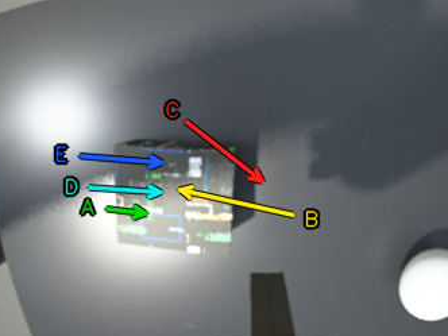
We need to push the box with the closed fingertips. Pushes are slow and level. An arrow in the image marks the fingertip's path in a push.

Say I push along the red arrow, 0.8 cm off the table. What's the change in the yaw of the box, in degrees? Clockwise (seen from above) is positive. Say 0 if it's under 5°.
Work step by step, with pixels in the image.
The push goes from [186, 121] to [261, 180].
In the image, it goes mostly right.
The center of mass is at [178, 192]. Projected to the push's height, it's at [182, 187].
The push's line passes above the center of mass.
Pushing right, above the center of mass, turns it clockwise.
Answer: 28
